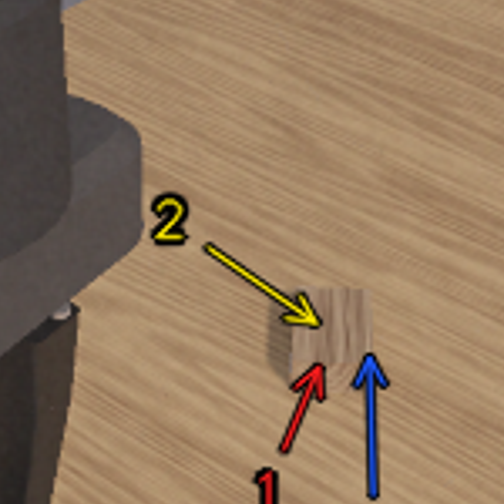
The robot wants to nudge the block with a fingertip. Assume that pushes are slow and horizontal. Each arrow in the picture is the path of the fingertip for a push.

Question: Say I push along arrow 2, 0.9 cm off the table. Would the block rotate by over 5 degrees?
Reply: Yes
